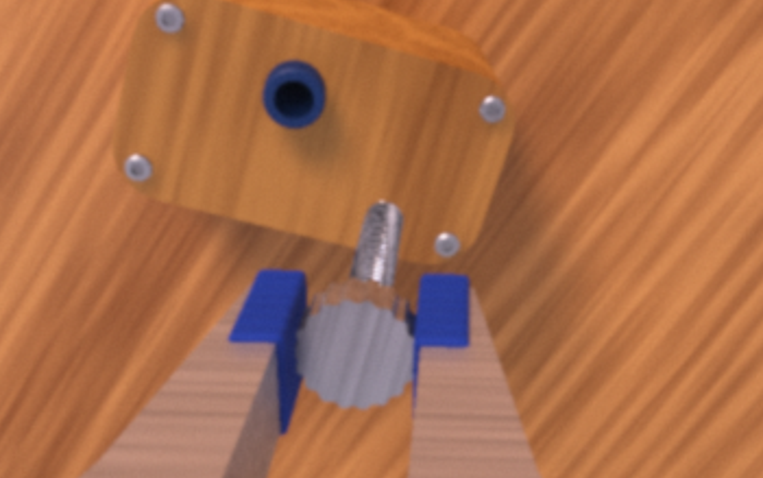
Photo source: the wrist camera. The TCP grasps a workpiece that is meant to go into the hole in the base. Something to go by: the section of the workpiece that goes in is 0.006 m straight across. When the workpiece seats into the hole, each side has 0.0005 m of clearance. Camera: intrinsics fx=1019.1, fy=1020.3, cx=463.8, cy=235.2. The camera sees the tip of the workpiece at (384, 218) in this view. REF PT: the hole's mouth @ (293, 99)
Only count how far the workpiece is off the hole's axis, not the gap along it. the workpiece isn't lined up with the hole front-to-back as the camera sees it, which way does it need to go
forward, toward the camera
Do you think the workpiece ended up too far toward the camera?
No
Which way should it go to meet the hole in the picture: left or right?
Left
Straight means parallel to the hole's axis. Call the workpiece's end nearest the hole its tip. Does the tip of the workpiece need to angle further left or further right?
Further left
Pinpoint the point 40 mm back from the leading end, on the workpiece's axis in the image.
(358, 343)
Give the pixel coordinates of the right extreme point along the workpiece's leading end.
(402, 219)
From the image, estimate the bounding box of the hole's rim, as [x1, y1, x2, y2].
[273, 80, 314, 119]
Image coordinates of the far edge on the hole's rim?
(294, 119)
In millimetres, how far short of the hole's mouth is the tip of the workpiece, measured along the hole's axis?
27.1 mm
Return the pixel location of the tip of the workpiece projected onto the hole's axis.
(286, 150)
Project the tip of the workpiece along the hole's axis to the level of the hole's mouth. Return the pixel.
(377, 160)
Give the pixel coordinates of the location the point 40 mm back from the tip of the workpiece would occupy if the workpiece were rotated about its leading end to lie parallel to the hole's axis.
(397, 348)
